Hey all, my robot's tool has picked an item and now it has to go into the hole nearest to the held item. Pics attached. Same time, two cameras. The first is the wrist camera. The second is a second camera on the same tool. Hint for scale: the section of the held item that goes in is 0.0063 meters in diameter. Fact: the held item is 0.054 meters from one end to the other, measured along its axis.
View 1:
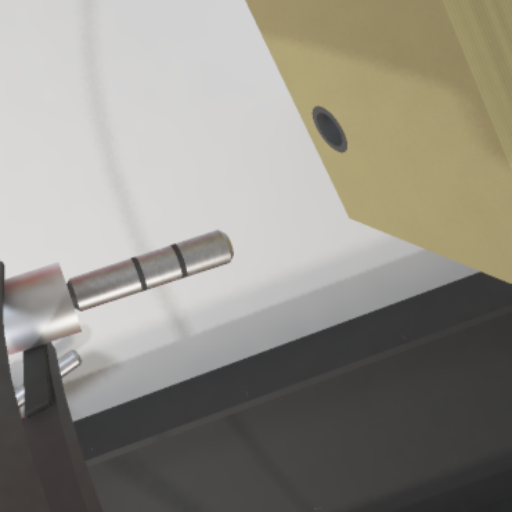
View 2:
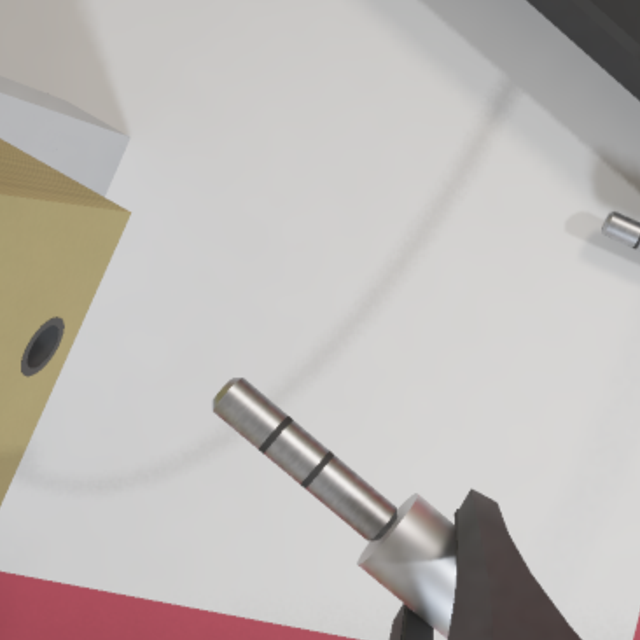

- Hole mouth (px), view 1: (329, 129)
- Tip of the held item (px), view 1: (228, 244)
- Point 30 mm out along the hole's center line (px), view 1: (183, 214)
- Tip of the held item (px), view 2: (222, 390)
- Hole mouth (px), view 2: (42, 346)
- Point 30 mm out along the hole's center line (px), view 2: (229, 449)
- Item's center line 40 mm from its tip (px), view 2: (439, 572)
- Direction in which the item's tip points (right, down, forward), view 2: [-0.75, -0.65, -0.12]
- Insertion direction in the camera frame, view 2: [-0.87, -0.49, -0.06]
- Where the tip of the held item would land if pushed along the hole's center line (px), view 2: (53, 296)
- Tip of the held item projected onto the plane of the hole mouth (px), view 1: (357, 170)

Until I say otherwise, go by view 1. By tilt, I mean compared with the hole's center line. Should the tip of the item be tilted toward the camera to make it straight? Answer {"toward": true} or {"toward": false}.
{"toward": true}

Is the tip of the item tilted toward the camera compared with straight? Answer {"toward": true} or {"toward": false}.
{"toward": false}

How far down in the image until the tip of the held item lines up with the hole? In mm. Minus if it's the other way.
-8.8

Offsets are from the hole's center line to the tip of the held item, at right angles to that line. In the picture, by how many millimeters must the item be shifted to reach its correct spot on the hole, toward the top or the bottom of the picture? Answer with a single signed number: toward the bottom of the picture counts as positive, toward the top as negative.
-8.8 mm

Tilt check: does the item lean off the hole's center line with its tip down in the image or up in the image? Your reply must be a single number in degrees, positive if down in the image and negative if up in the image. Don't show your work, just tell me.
+12
